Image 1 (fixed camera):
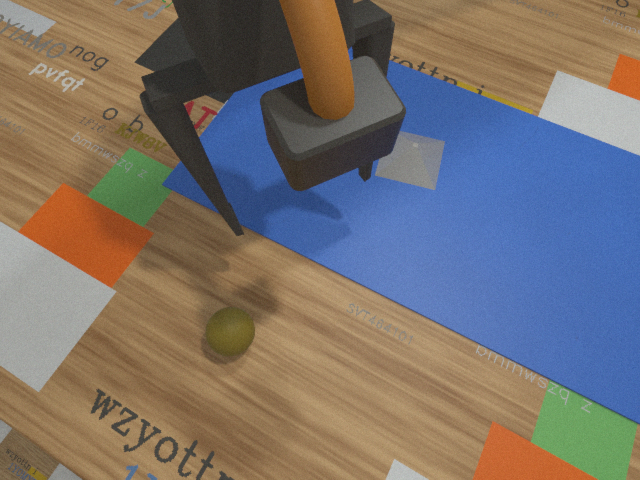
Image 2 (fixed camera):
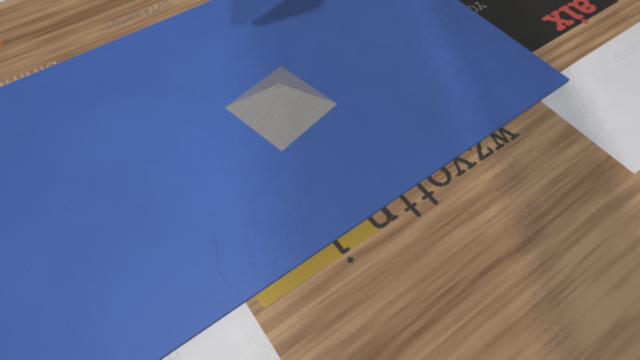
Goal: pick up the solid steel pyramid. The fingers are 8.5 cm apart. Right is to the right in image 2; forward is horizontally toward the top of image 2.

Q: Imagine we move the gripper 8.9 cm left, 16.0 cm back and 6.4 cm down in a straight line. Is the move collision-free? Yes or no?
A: No
